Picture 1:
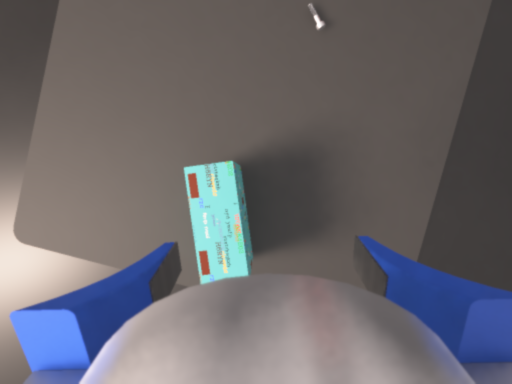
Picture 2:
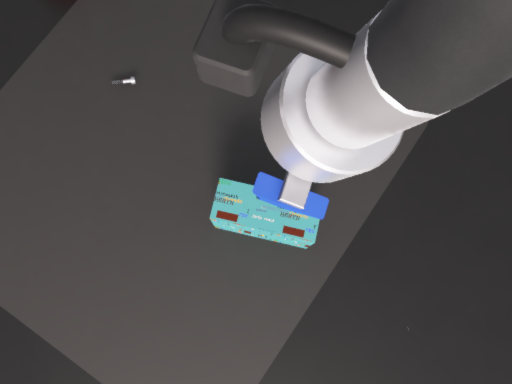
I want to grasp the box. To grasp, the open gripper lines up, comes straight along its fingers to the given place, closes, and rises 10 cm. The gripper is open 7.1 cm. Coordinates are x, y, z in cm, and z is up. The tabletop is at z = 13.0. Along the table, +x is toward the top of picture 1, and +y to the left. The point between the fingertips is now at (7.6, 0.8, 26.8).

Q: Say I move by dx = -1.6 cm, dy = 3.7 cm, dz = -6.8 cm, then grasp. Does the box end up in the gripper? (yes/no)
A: no

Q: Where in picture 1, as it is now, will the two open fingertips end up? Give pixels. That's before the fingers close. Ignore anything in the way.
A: (158, 249) and (262, 246)

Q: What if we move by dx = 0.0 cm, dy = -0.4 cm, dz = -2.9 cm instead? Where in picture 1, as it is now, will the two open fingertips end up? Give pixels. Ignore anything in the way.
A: (205, 239) and (341, 235)

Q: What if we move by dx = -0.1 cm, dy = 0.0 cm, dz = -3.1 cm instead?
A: (198, 241) and (332, 237)
